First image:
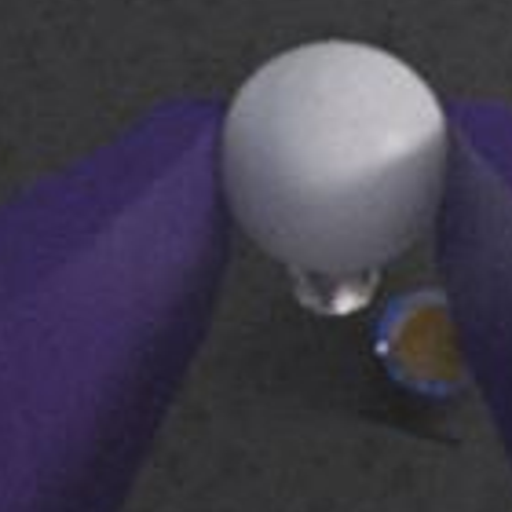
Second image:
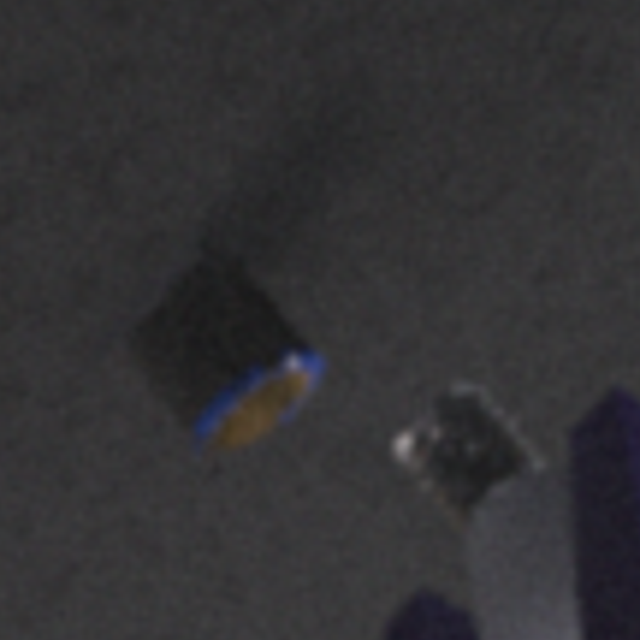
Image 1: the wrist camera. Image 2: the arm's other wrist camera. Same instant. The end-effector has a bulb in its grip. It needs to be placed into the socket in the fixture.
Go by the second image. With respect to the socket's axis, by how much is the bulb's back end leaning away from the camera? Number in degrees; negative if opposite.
0
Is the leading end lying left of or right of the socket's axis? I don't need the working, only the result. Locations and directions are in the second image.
right
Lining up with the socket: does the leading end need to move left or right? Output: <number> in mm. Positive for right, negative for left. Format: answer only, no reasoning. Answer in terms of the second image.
-16.3
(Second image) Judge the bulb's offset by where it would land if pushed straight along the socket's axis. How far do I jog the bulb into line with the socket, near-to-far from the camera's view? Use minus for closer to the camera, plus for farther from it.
+8.3 mm
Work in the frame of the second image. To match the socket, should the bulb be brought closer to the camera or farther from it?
Farther
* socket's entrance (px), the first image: [434, 340]
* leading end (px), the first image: [333, 278]
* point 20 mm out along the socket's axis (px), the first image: [447, 284]
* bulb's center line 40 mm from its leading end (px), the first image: [334, 117]
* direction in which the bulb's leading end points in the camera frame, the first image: [0.00, 0.61, 0.79]
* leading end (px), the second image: [436, 416]
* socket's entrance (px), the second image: [263, 408]
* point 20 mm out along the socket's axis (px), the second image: [356, 523]
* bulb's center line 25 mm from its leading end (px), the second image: [566, 570]
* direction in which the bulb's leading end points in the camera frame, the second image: [-0.65, -0.75, 0.12]
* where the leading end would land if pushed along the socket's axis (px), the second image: [347, 311]
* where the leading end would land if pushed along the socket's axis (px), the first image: [332, 328]
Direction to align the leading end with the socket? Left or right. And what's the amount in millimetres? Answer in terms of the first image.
right, 18.3 mm
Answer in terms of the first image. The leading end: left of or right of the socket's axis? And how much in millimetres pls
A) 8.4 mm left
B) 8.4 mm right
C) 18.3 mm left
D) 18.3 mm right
C
